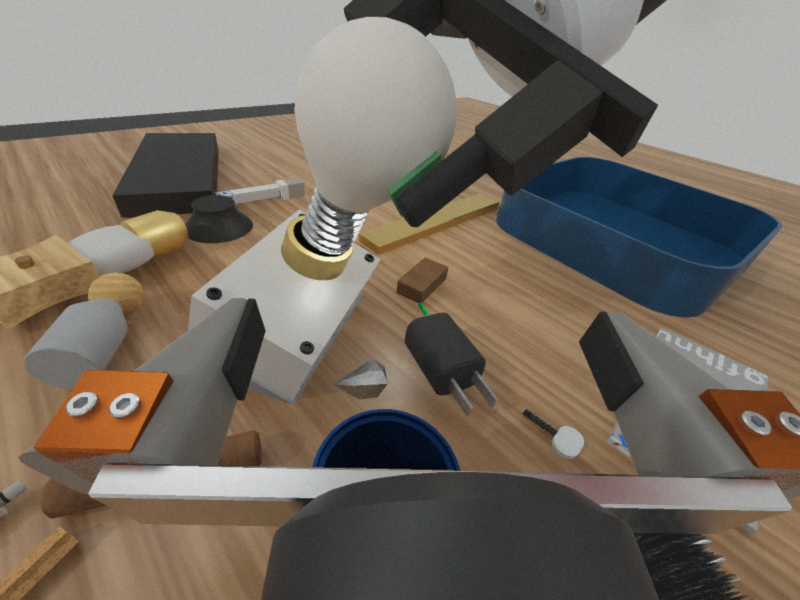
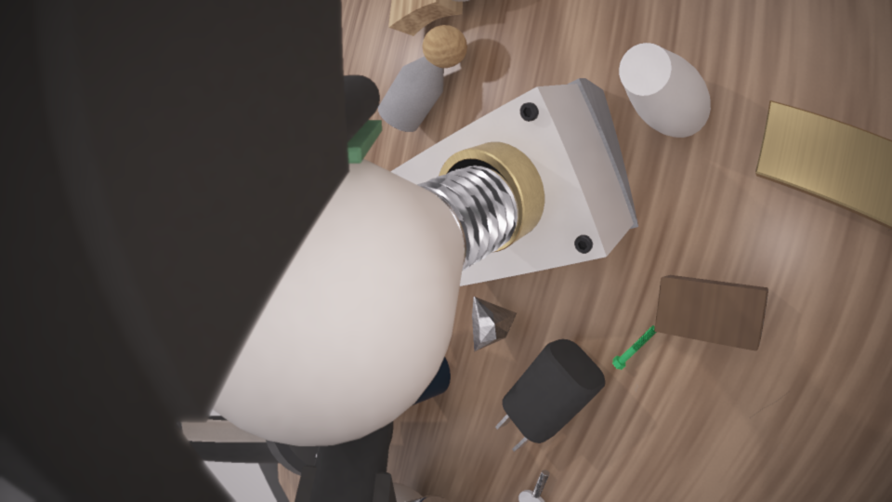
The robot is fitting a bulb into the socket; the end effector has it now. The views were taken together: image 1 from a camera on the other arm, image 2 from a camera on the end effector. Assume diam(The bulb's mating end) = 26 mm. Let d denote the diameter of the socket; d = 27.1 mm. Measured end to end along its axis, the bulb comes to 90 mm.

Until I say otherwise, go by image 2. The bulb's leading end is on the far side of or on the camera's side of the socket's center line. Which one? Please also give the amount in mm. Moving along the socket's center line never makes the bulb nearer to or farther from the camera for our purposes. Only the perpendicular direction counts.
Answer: camera's side, 1.9 mm
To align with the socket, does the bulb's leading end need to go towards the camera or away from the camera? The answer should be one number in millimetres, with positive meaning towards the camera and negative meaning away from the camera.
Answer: -1.9
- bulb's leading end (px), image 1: (326, 237)
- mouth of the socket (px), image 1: (321, 237)
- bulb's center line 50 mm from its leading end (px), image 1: (366, 142)
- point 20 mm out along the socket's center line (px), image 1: (335, 203)
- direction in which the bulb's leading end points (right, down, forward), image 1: [-0.43, 0.63, 0.65]
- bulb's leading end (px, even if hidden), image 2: (483, 206)
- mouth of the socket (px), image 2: (476, 202)
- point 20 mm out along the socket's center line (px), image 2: (431, 224)
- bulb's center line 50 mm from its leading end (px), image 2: (347, 276)
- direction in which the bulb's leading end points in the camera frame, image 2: [0.64, -0.37, 0.67]
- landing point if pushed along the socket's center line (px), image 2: (483, 206)
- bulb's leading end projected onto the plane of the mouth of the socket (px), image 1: (326, 237)
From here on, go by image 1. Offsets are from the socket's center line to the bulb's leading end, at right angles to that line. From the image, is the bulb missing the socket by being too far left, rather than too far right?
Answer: No
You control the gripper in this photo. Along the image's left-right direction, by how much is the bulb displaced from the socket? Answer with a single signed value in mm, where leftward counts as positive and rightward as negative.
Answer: -2.1 mm
